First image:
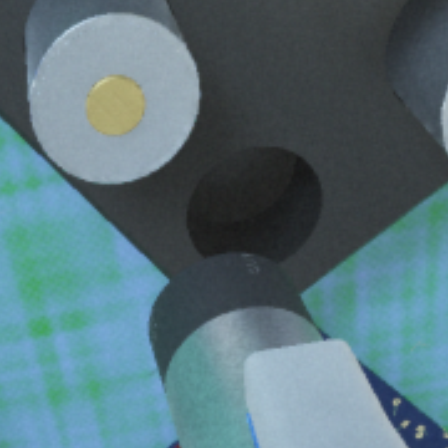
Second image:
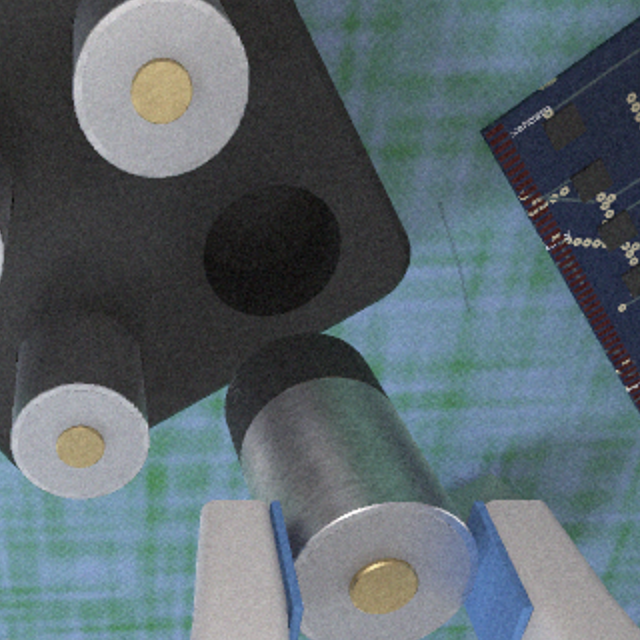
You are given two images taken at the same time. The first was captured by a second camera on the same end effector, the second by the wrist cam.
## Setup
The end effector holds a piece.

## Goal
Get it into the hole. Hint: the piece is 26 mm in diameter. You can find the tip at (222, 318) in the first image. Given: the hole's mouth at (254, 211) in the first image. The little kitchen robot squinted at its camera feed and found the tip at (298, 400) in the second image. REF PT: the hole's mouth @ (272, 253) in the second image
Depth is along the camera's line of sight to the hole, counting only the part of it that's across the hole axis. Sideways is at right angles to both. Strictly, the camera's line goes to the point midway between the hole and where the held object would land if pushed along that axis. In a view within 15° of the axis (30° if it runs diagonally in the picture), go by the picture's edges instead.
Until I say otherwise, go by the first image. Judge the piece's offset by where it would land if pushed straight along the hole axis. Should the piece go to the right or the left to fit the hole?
It should go to the right.

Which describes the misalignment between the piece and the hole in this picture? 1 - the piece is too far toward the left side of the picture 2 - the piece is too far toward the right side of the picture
1

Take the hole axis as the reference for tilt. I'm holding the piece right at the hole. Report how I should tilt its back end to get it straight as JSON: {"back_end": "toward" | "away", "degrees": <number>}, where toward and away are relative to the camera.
{"back_end": "toward", "degrees": 2.8}

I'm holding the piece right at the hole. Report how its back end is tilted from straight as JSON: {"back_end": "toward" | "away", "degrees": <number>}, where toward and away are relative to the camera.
{"back_end": "away", "degrees": 2.8}

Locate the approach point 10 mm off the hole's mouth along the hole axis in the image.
(264, 236)

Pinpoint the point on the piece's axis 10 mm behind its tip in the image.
(236, 352)

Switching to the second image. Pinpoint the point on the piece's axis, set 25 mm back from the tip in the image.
(334, 479)

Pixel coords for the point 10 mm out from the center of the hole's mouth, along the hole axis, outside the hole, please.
(280, 275)

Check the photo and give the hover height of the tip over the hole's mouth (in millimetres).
34

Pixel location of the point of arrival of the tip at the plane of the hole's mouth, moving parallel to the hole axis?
(268, 311)

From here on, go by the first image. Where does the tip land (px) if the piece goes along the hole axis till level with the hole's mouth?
(192, 226)

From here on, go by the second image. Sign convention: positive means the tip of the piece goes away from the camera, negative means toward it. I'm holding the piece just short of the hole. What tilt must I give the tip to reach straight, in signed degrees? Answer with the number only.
-1.5

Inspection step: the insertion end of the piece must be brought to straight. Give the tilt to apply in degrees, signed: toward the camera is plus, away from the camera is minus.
1.5°
